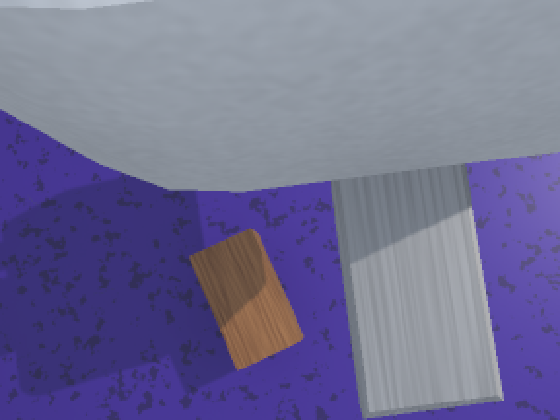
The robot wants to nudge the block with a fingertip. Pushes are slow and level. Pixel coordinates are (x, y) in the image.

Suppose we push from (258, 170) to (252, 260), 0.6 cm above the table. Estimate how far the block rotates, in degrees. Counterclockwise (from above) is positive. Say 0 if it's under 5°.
0
